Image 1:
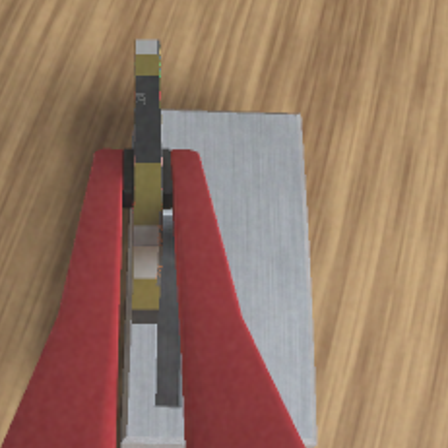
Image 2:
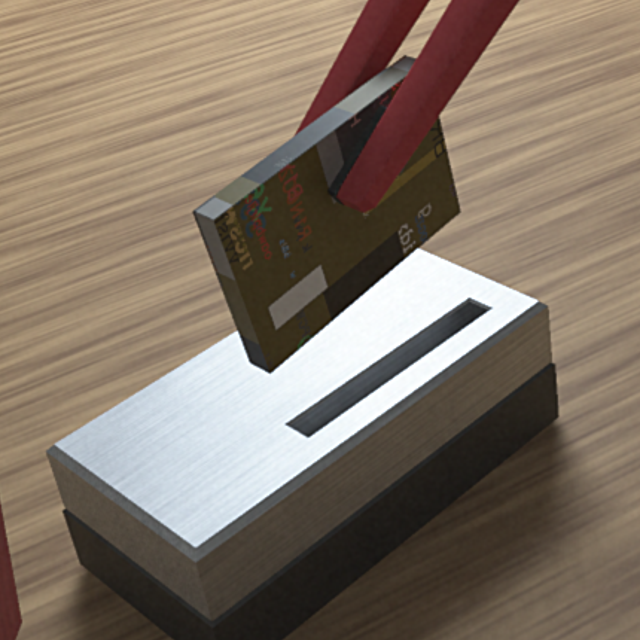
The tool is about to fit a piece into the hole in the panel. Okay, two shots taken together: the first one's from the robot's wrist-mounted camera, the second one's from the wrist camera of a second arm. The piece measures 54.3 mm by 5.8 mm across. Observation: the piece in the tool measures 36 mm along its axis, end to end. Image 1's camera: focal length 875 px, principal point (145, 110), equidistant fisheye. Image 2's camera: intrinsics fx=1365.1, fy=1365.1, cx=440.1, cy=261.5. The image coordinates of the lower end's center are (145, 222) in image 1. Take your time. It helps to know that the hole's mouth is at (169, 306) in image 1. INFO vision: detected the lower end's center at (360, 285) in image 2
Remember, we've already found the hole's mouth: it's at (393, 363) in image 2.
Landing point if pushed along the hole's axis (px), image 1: (143, 265)

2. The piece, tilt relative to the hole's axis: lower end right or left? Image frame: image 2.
Right

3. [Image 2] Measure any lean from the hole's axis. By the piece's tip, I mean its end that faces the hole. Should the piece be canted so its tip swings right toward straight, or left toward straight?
Left
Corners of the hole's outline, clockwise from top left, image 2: (288, 423), (469, 299), (489, 308), (308, 435)
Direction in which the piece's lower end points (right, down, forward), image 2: [0.19, 0.77, 0.61]
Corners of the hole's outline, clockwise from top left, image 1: (160, 214), (182, 214), (179, 405), (155, 404)

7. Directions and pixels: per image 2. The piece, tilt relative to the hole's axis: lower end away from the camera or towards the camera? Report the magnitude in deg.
5° away

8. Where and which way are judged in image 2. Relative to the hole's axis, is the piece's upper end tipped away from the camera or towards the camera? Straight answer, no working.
Towards

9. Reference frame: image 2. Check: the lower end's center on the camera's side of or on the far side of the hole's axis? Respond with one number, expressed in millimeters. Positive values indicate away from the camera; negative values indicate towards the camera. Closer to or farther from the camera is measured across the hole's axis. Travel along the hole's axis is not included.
-13.0
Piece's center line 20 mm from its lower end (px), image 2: (336, 203)
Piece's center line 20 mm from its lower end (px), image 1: (146, 176)
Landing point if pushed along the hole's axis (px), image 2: (379, 403)

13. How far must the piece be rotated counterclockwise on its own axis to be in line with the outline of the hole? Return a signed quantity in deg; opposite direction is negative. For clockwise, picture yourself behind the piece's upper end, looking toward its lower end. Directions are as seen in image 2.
-1
